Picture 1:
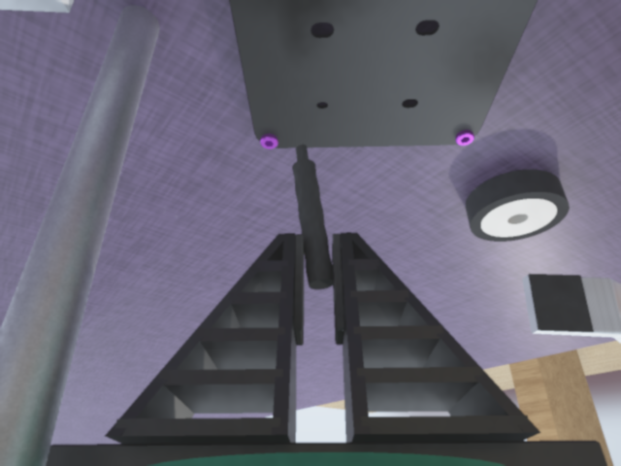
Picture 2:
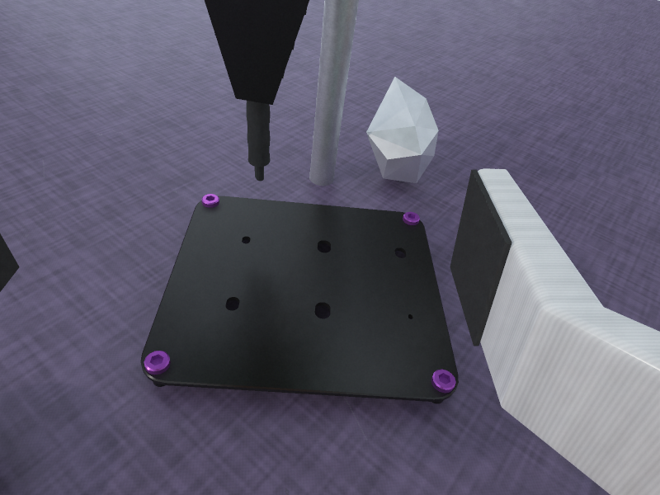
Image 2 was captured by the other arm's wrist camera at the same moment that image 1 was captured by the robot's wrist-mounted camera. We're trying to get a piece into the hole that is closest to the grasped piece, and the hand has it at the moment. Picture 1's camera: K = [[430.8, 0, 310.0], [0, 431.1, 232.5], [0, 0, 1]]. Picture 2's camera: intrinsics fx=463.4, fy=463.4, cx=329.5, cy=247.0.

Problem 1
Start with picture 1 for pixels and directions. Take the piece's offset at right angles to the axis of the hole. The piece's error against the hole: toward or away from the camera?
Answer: Toward
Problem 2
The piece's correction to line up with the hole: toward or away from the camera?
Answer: Away
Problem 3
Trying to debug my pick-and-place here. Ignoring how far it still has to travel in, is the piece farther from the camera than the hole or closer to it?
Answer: Closer
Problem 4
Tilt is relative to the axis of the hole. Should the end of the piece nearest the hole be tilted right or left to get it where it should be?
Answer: right
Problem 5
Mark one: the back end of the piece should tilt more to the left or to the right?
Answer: left
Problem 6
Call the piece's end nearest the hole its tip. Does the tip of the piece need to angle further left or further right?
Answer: Further right
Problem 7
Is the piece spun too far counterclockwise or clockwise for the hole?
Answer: Counterclockwise
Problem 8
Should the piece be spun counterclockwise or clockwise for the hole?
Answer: Clockwise
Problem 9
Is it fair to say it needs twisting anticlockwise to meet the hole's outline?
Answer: No
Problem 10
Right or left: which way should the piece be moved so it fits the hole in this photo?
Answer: right
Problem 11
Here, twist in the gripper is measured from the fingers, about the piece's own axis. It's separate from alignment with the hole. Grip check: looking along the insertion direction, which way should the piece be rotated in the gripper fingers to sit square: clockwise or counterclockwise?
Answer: Clockwise
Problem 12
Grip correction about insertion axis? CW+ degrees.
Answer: +30°
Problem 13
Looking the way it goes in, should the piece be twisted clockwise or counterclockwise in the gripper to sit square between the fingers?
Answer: It should be twisted clockwise in the gripper.
